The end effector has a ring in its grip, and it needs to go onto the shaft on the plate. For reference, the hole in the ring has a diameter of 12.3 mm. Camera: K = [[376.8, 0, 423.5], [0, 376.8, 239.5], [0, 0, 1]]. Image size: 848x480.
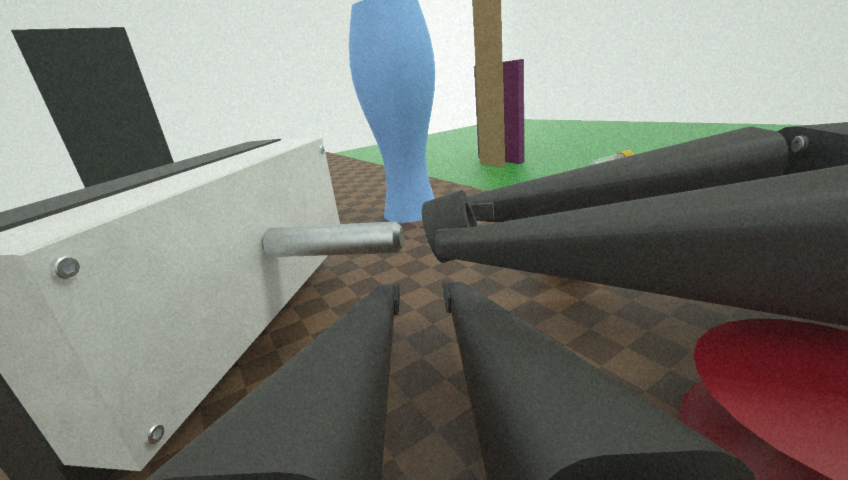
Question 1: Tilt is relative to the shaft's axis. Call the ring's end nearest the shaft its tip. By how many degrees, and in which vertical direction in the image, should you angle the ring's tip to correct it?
14° up
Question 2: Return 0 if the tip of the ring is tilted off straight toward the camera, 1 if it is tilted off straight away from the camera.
1
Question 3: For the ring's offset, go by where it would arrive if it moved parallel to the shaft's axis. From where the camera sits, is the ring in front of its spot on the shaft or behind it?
in front
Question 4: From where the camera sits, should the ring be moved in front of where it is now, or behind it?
behind
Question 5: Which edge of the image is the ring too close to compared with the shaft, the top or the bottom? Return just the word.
top
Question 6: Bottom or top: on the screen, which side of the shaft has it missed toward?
top
